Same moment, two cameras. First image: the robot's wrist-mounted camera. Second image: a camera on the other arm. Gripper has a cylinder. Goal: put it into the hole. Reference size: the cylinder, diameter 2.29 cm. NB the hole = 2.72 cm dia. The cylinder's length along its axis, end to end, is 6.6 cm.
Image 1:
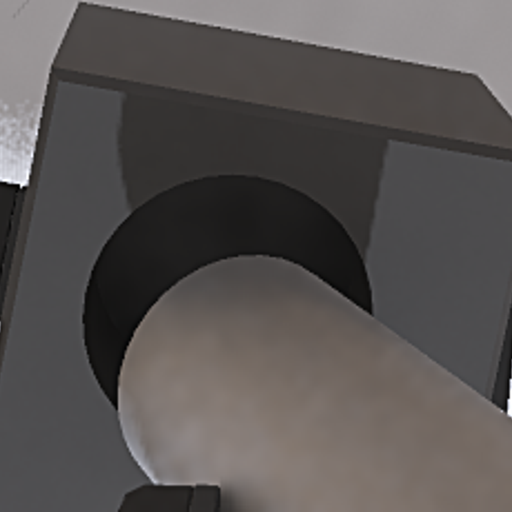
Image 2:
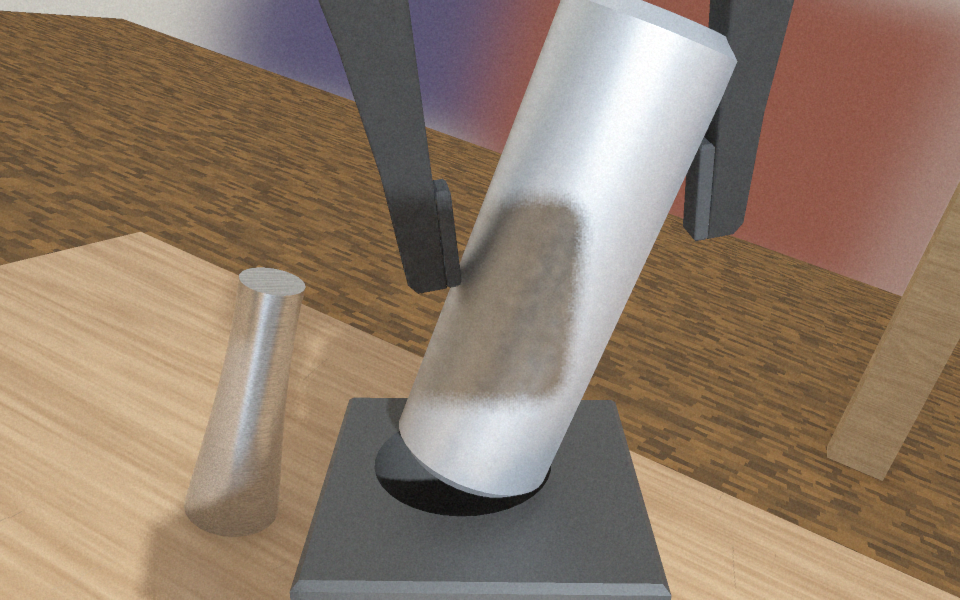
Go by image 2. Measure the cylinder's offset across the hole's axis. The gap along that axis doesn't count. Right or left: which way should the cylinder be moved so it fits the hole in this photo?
left
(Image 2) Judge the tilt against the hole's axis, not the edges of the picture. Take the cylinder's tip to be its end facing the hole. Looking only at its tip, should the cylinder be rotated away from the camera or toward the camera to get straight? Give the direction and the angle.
Away from the camera, 2.2°
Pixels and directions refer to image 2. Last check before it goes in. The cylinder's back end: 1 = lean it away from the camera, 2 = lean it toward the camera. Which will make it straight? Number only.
2
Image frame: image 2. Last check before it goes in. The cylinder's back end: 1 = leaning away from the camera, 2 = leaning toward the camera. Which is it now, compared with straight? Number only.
1
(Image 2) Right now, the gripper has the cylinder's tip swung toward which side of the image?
Left
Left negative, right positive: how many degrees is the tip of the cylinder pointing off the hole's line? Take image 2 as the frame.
-20.2°
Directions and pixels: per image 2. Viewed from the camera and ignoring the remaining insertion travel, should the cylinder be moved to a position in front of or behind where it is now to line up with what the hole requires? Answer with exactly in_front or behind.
behind
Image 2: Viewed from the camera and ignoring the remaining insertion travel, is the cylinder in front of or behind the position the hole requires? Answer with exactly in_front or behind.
in_front
